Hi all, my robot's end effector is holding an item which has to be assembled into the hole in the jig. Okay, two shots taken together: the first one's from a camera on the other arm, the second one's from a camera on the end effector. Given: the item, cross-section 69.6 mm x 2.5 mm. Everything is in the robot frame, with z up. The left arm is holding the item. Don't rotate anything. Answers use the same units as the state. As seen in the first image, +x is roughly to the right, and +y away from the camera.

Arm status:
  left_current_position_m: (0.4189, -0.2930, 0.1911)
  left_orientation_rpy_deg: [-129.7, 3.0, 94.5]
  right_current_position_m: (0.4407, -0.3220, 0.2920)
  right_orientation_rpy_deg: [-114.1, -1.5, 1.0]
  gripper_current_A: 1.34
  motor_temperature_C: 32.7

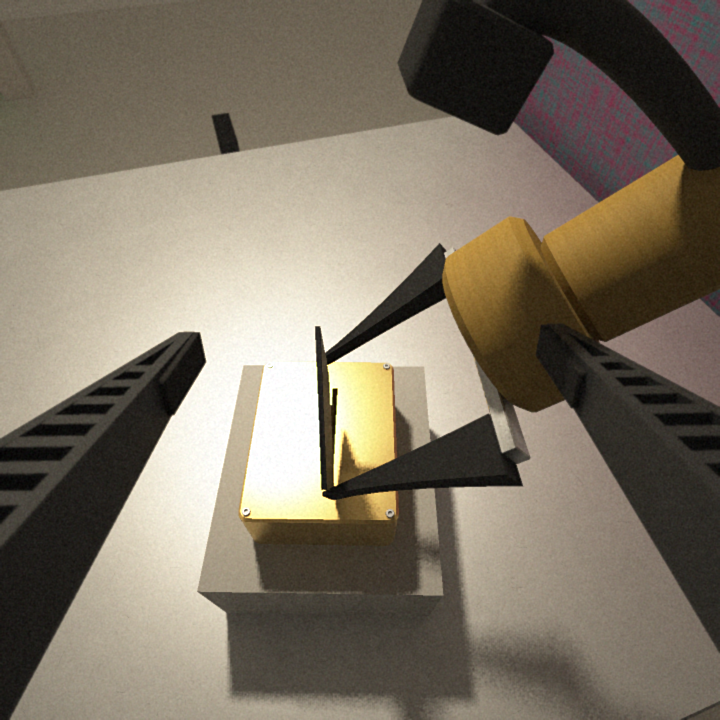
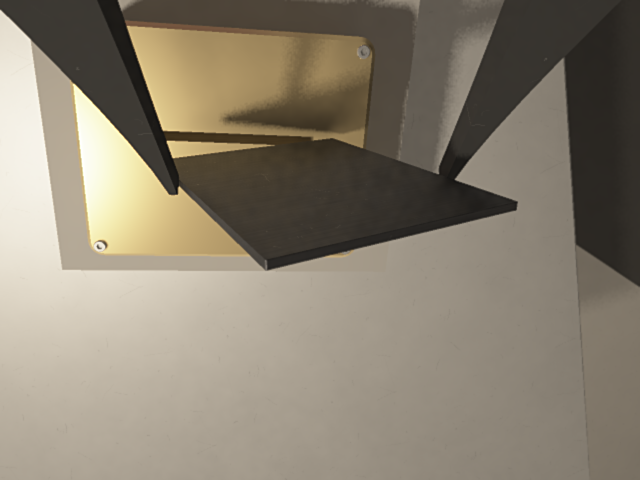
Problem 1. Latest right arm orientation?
[-114.1, -1.5, 1.0]
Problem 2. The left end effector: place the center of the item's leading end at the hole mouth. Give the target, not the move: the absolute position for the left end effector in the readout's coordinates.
(0.4191, -0.2829, 0.1696)
